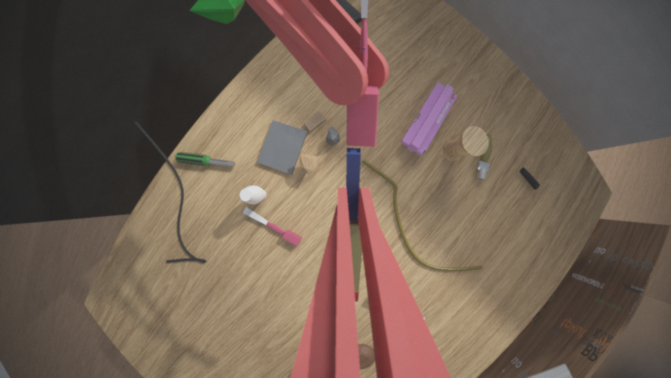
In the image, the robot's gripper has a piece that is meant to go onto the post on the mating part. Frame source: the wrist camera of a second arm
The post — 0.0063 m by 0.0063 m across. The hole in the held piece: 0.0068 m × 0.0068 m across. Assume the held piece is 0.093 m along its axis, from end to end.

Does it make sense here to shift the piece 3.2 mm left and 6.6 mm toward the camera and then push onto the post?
Yes. It's already straight, so go ahead.

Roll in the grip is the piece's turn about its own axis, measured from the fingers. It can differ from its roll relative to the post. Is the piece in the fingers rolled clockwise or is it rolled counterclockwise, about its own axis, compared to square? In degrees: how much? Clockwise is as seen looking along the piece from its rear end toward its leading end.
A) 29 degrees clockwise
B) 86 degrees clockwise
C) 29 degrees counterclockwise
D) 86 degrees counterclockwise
C
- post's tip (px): (353, 150)
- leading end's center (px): (361, 140)
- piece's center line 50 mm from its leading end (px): (364, 28)
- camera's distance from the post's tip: 12.6 cm
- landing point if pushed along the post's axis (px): (360, 144)
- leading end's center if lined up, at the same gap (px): (353, 146)
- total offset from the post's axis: 7.3 mm
